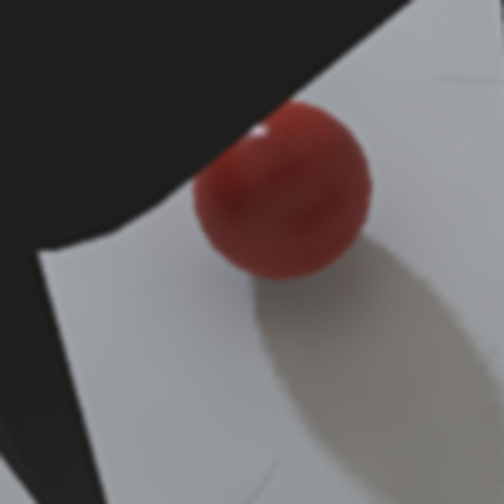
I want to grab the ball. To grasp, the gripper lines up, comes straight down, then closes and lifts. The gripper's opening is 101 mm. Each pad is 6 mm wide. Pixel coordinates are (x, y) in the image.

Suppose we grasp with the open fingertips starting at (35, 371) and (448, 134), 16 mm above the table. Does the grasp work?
Yes.
